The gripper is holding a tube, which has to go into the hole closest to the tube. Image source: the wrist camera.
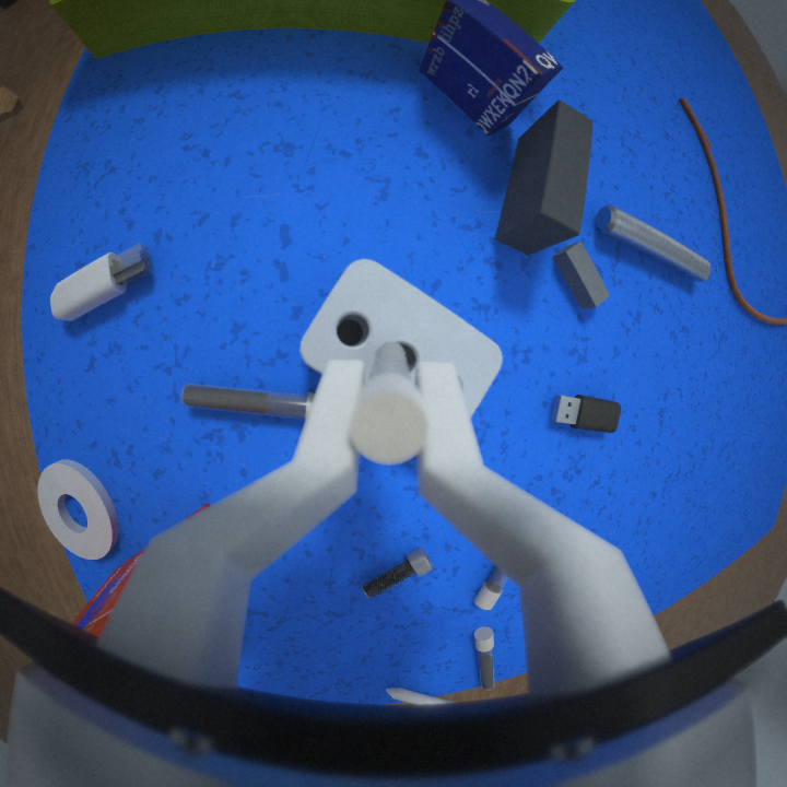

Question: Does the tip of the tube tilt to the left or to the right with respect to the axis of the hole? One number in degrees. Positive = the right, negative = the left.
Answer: 9
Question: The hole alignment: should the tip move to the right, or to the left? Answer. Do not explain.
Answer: Right
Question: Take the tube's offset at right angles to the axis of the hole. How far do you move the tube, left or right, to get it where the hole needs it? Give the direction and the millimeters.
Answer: 3 mm right
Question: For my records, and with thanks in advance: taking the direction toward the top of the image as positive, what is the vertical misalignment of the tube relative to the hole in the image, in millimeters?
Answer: +1 mm
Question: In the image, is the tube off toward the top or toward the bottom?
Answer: Top
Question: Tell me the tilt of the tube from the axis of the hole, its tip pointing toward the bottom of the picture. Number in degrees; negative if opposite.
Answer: -7
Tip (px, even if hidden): (390,355)
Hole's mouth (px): (401,360)
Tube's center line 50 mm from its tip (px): (389,406)
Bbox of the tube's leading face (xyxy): [377, 342, 404, 368]
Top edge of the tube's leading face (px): (390,342)
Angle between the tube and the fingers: 28°
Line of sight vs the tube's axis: 10°
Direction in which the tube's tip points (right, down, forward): [0.00, -0.27, 0.96]
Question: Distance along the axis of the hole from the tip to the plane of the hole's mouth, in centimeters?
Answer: Hard to tell when looking along the axis: about 0 to 1.1 cm. A side view would settle it.
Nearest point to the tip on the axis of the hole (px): (401,360)
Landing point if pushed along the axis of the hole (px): (390,355)
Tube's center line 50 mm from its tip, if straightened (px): (437,366)
